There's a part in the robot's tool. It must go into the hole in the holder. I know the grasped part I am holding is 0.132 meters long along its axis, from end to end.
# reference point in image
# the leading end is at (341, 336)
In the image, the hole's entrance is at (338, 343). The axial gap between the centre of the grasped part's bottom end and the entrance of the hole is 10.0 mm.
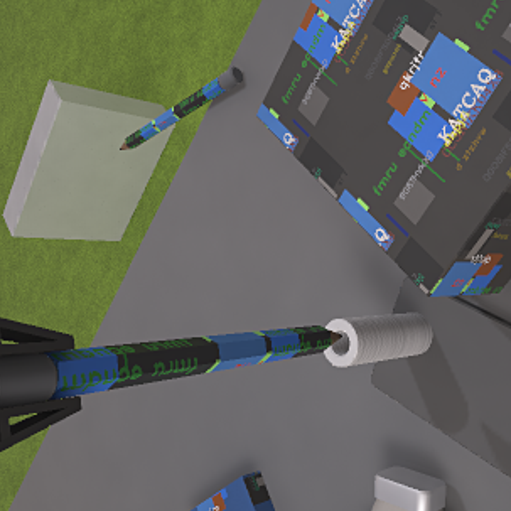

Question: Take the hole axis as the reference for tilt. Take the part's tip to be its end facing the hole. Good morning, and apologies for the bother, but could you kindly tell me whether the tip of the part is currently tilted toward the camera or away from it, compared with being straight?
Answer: Away
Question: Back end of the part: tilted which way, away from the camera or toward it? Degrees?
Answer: Toward the camera, 13°
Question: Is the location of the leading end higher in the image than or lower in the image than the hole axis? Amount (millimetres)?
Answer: higher, 2 mm
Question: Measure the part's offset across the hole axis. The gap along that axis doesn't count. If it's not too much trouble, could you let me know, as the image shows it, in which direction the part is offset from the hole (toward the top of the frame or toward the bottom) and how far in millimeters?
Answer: Toward the top of the frame, 2 mm
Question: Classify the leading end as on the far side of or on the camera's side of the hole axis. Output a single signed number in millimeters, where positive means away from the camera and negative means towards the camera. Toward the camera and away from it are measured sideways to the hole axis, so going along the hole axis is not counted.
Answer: -11
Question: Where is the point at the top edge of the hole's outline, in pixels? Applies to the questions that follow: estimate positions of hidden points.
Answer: (337, 330)
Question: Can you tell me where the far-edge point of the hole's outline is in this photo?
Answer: (329, 344)
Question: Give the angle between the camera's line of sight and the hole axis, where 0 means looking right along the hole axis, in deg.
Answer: 42°
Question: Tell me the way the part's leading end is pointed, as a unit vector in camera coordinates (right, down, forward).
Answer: [0.48, 0.00, 0.88]
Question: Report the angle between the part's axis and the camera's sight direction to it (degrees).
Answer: 29°
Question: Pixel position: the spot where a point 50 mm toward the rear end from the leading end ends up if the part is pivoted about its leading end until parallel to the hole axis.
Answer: (229, 348)
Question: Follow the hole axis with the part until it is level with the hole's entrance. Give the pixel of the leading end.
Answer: (359, 334)
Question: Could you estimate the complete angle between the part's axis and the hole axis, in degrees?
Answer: 13°
